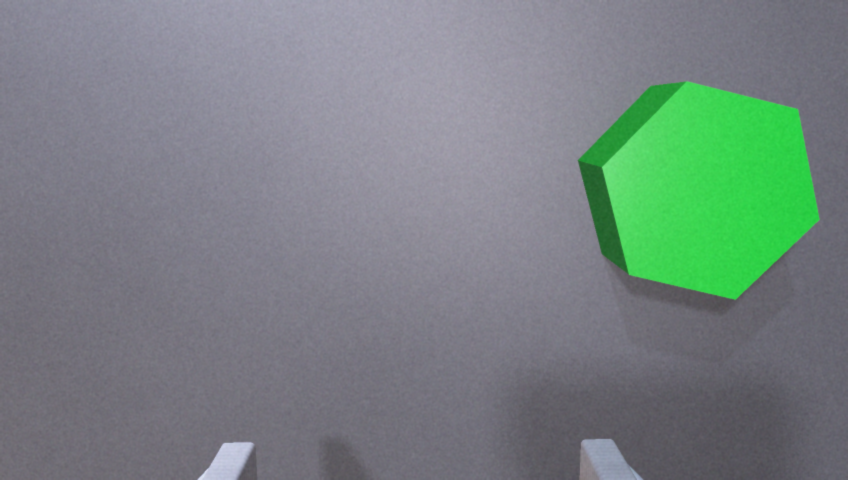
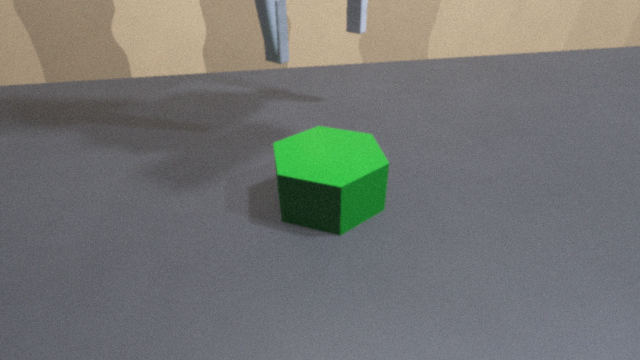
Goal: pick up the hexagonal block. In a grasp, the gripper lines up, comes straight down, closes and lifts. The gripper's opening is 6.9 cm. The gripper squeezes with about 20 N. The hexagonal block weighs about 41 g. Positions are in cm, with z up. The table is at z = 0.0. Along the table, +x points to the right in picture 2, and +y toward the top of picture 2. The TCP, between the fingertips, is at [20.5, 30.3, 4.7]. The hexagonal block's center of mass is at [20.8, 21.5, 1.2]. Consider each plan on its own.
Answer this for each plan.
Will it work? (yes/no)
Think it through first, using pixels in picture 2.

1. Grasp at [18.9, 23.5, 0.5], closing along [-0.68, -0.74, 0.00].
Open fingertips: [235, 196] and [335, 141]
Their height above the table: 0.5 cm
Way in: clear.
The fingers overlap it by 1.9 cm from their tips.
They only catch its edge, so the first finger pushes it aside.
Answer: no

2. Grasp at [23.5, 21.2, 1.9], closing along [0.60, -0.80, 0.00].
Open fingertips: [340, 137] and [458, 205]
Their height above the table: 1.9 cm
Way in: a finger hits the hexagonal block at [331, 131].
Answer: no

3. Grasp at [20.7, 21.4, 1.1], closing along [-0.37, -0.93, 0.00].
Open fingertips: [294, 227] and [351, 145]
Their height above the table: 1.1 cm
Way in: clear.
The fingers overlap it by 1.4 cm from their tips.
Width at the pads: 4.5 cm
Once gripped, the pads press on it head-on.
Weight: about 41 g
Center of mass: [328, 176], 0.0 cm horizontally from the middle of where it's gripped
The pads can hold that.
Answer: yes

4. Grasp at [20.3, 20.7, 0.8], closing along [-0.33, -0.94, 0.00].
Open fingertips: [288, 245] and [342, 156]
Their height above the table: 0.8 cm
Way in: clear.
The fingers overlap it by 1.6 cm from their tips.
Width at the pads: 4.5 cm
Once gripped, the pads press on it head-on.
Weight: about 41 g
Center of mass: [328, 176], 0.1 cm horizontally from the middle of where it's gripped
The pads can hold that.
Answer: yes

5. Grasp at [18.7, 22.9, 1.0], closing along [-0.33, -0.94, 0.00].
Open fingertips: [253, 206] and [311, 134]
Their height above the table: 1.0 cm
Way in: clear.
The fingers overlap it by 1.5 cm from their tips.
They meet a corner or a slope.
That's too steep for friction to hold.
Answer: no

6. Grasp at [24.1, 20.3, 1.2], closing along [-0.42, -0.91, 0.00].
Open fingertips: [383, 242] and [425, 153]
Their height above the table: 1.2 cm
Way in: clear.
Between the pads: nothing. They close 0.5 cm to the side of it.
Answer: no
